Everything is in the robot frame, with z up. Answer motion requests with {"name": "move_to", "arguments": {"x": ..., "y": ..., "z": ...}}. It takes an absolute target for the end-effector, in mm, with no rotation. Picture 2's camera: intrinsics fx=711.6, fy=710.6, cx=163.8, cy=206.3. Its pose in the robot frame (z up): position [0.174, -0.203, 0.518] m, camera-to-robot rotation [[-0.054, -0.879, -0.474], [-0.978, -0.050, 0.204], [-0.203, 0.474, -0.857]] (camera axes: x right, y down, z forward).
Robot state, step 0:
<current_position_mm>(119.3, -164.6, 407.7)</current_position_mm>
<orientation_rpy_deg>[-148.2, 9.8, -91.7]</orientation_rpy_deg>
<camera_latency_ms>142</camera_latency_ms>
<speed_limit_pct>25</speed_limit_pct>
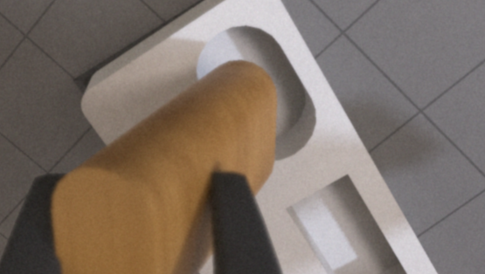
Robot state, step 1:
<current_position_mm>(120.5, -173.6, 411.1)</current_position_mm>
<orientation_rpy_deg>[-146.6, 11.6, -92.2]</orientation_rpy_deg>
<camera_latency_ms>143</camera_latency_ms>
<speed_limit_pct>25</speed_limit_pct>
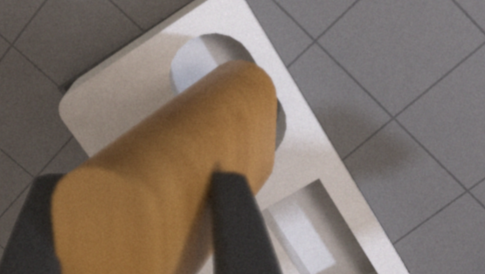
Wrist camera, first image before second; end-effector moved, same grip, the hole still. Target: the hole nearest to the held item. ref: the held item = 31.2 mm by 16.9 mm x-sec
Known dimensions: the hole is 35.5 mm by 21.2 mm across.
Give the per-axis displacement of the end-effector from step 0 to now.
(1.2, -9.0, 3.4)
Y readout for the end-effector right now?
-173.6 mm
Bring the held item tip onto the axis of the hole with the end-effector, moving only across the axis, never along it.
{"name": "move_to", "arguments": {"x": 122.9, "y": -171.5, "z": 411.2}}
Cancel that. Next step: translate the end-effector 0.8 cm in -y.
{"name": "move_to", "arguments": {"x": 120.5, "y": -181.6, "z": 411.1}}
